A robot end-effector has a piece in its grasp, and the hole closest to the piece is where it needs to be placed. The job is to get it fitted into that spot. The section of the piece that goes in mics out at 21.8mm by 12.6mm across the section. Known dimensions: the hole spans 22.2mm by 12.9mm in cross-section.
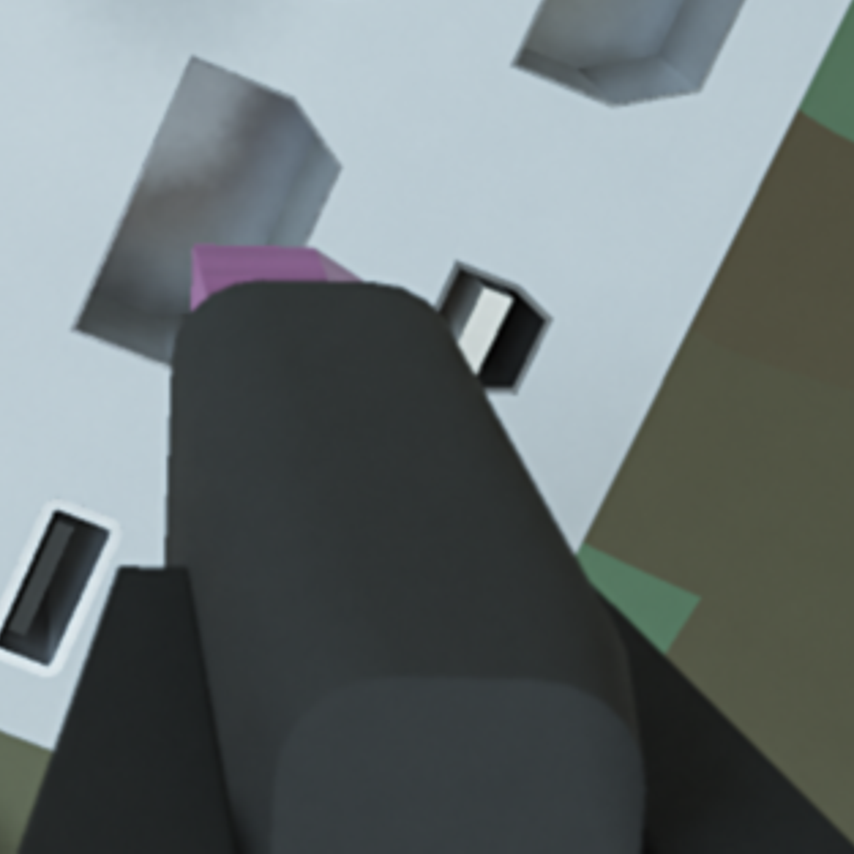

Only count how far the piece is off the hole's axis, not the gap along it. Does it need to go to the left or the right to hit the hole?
left
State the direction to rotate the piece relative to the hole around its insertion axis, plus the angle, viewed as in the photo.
clockwise, 21°
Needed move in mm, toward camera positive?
4.5 mm
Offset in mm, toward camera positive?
-4.5 mm
